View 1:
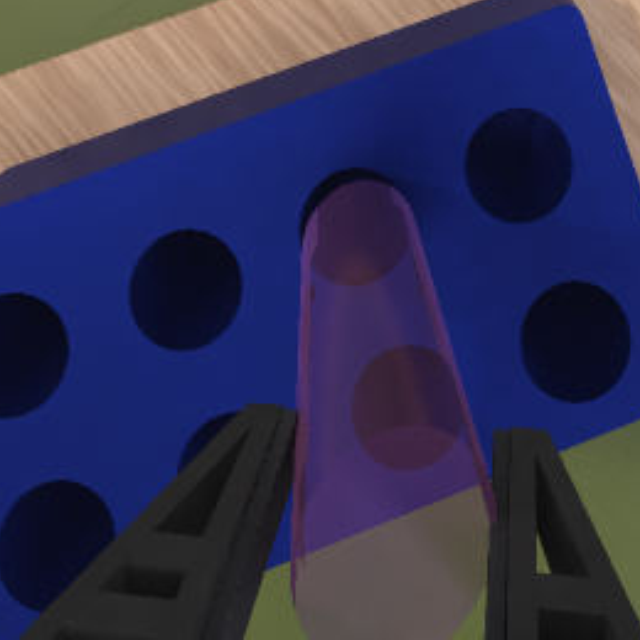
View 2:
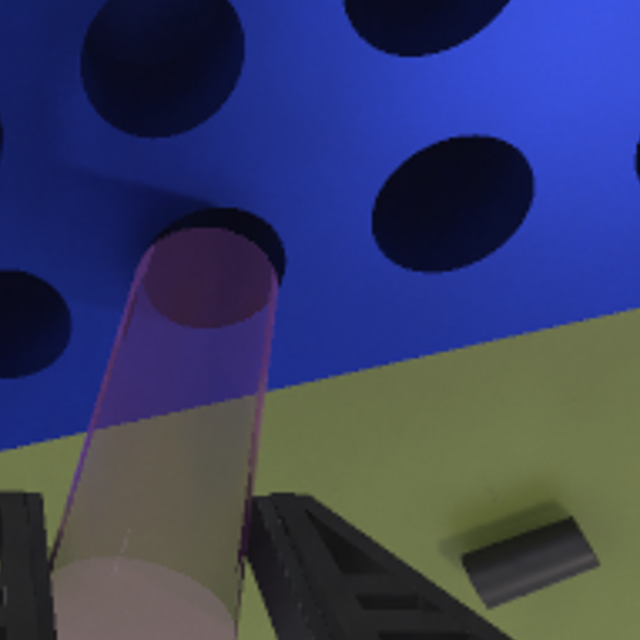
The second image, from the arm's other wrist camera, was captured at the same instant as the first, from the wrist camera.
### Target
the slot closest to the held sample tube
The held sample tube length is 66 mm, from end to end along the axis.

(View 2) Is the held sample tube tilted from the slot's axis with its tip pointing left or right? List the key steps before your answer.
Tip at (205, 285)
50 mm back along its center line: (156, 516)
If it were straight, that would be at (246, 510)
The difference has a component of 89.9 px left
At about 8.58 px/mm, that's 89.9 / 8.58 = 10.5 mm
Its tail end leans asin(10.5 / 50) = 12° that way, so its tip points right
Final answer: Right

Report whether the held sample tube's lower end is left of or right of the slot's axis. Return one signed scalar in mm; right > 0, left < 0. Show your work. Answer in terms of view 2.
Tip at (205, 285), slot at (213, 270)
Gap along the axis ≈ 4.5 mm
Pushed straight in, it lands at (202, 270)
Its miss has a component of 10.3 px left
Scale that way ≈ 6.5 px/mm
Offset = 10.3 / 6.5 = 1.6 mm
Final answer: -1.6
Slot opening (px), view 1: (355, 226)
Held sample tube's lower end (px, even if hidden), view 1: (359, 239)
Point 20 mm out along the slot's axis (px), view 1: (337, 288)
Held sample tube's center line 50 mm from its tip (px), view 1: (383, 430)
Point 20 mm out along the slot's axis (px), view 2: (227, 342)
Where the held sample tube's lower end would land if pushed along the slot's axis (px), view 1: (363, 226)

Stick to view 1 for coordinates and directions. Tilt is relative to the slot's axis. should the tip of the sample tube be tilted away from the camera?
no
